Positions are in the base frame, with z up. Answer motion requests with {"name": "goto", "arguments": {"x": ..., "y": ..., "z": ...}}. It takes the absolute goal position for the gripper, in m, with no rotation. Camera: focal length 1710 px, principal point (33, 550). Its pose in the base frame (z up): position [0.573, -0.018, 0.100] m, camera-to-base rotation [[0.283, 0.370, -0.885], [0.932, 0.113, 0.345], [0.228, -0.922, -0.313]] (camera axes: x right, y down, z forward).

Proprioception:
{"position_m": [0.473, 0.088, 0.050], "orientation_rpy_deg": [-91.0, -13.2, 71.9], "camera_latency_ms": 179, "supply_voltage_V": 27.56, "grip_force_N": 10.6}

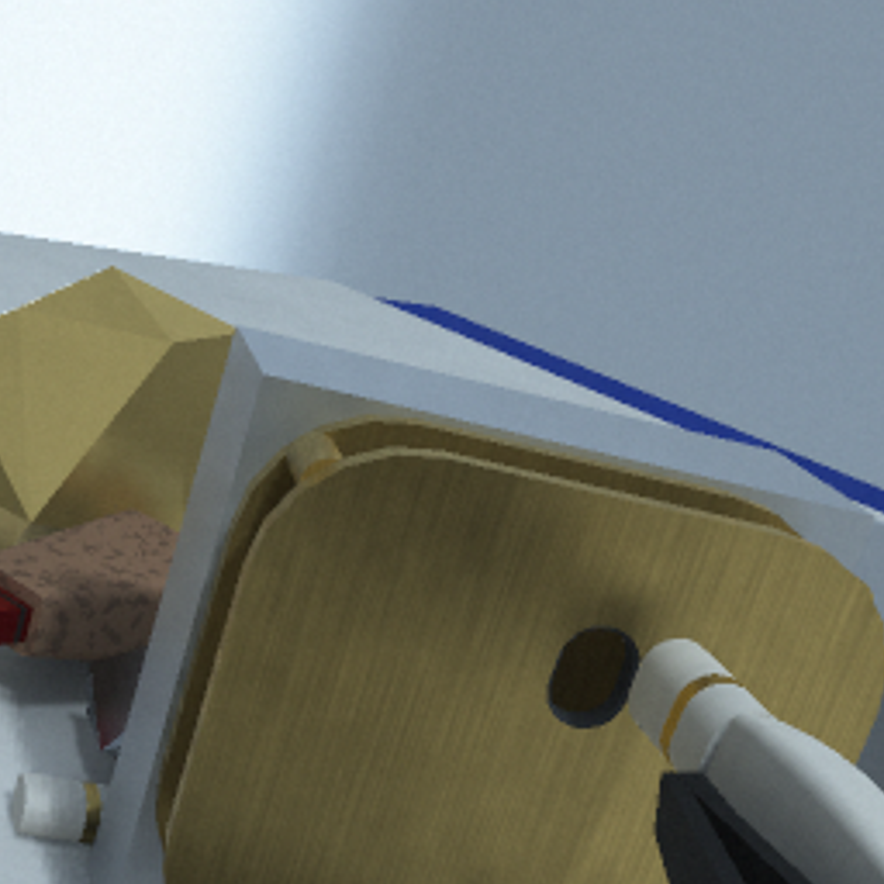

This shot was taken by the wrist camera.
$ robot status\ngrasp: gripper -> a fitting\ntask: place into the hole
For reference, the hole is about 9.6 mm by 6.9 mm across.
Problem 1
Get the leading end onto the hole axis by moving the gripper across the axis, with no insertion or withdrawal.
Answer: {"name": "goto", "arguments": {"x": 0.472, "y": 0.084, "z": 0.047}}
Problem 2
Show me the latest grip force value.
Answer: 10.6 N
